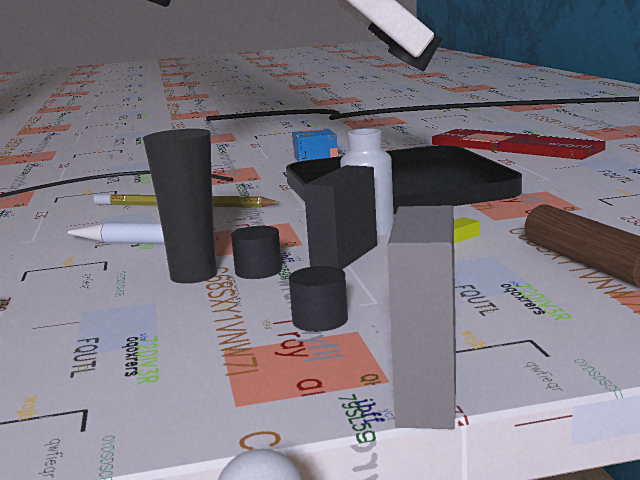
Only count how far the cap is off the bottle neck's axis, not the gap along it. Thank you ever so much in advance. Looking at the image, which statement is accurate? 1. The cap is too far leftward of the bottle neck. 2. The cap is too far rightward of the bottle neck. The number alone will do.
2

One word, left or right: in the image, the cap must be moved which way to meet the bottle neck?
left

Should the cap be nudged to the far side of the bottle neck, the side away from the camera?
No

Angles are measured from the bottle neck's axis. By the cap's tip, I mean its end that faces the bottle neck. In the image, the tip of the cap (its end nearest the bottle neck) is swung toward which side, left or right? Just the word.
left
